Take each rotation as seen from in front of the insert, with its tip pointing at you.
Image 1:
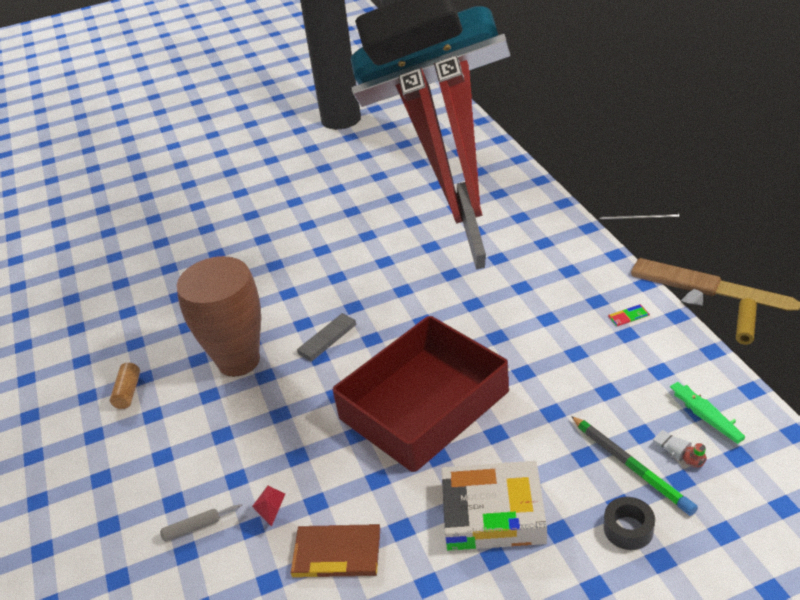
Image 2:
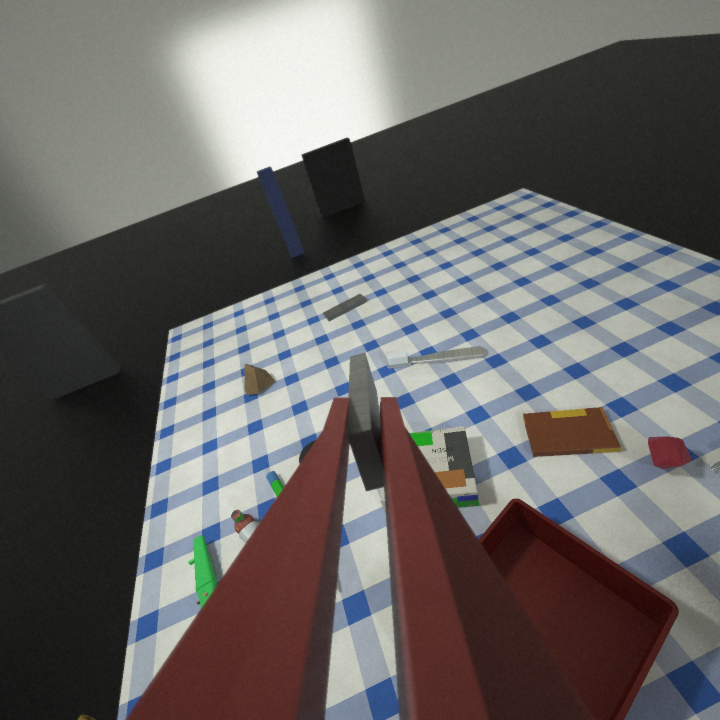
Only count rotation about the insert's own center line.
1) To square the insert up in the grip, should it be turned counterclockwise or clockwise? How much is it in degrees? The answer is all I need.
Counterclockwise, 15°

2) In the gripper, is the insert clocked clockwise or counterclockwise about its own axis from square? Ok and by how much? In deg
Clockwise, 15°
